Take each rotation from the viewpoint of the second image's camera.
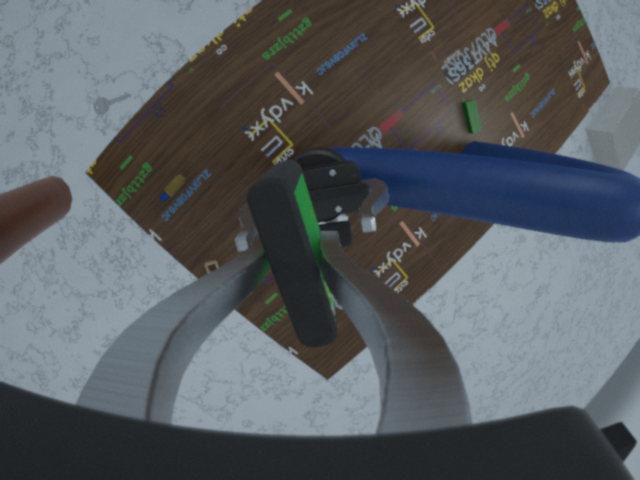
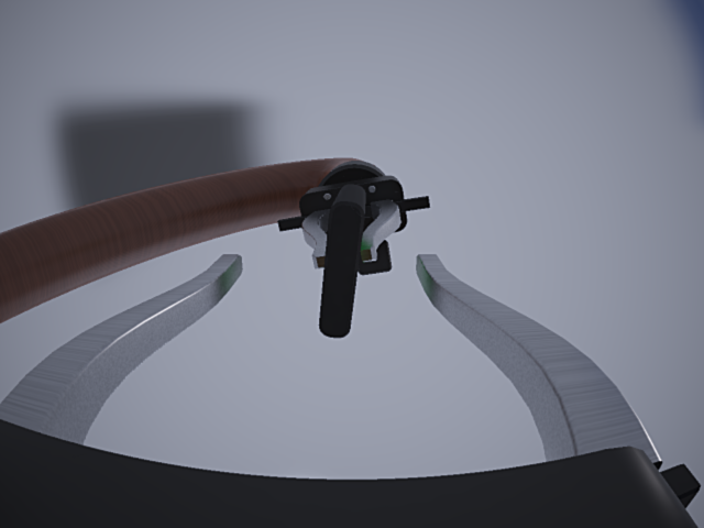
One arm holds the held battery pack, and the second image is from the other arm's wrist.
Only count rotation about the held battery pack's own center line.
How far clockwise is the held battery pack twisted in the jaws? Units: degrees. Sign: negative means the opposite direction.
16
